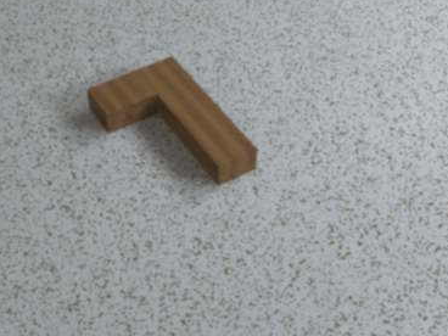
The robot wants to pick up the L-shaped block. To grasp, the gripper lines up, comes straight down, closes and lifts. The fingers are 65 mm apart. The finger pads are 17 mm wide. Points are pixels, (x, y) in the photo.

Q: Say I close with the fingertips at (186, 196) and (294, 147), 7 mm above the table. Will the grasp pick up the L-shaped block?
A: Yes
